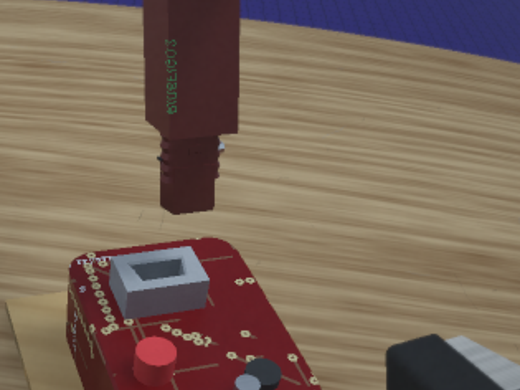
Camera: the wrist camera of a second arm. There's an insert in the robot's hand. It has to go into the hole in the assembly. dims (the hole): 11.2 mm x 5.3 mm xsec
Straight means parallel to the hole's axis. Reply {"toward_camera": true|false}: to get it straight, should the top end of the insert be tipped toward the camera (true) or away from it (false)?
{"toward_camera": true}
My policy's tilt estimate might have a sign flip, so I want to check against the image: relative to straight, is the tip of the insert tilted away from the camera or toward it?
The tip is tilted toward the camera.
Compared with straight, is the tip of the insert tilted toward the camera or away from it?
The tip is tilted 11.8° toward the camera.
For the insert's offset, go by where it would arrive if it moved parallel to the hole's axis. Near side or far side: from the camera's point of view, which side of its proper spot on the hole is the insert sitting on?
Far side
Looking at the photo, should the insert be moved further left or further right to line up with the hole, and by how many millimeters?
Further left, 4.2 mm
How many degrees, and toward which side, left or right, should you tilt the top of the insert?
5.7 degrees, right
